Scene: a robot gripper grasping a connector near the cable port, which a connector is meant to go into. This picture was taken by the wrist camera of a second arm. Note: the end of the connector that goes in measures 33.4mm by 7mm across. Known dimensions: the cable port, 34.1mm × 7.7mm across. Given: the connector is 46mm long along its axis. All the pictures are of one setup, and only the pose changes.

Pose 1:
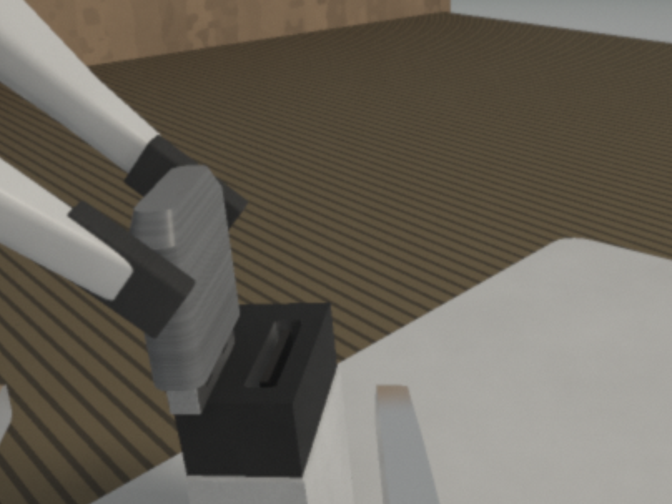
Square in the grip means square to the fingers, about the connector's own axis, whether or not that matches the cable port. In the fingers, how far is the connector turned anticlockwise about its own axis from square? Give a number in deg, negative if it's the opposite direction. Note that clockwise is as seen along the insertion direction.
0
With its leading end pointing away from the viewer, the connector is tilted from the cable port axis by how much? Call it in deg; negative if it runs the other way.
1
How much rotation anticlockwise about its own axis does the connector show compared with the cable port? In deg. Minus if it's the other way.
1
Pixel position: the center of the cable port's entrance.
(275, 351)
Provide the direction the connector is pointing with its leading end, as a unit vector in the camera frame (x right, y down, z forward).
[0.09, 0.88, 0.46]
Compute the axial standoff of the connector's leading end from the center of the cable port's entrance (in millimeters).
0.3 mm

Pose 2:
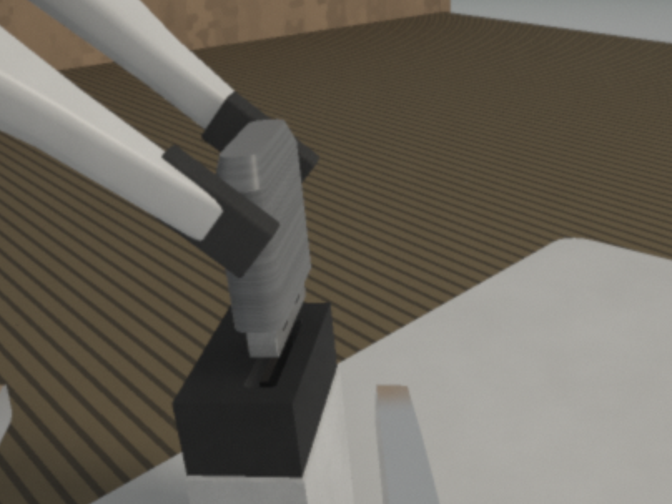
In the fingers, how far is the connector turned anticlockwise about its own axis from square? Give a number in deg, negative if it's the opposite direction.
0
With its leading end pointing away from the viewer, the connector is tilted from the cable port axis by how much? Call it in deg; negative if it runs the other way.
0
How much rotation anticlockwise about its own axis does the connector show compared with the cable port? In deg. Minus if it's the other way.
0
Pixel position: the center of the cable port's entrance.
(275, 351)
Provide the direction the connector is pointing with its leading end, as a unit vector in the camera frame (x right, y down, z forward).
[0.10, 0.88, 0.46]
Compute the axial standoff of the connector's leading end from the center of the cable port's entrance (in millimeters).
5.8 mm

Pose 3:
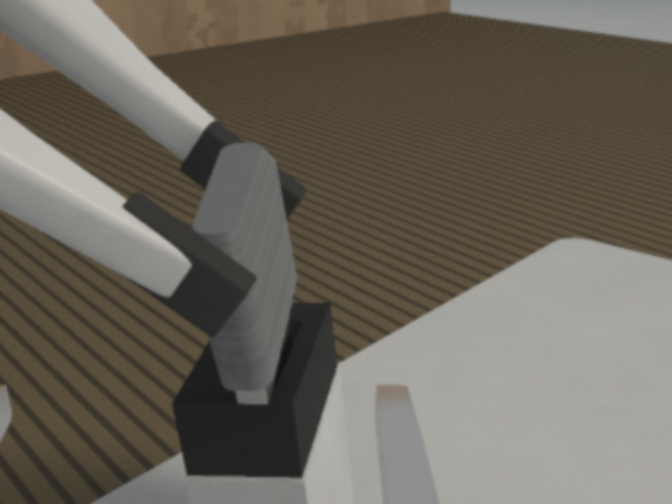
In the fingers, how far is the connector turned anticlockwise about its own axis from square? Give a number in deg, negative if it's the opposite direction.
0
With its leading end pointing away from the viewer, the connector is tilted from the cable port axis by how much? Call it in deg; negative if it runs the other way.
17
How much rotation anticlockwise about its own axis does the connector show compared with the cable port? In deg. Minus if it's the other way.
0
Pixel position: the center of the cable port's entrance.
(275, 351)
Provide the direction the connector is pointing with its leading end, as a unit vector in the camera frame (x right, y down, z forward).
[0.12, 0.71, 0.70]
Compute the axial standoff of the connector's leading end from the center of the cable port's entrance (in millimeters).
5.1 mm
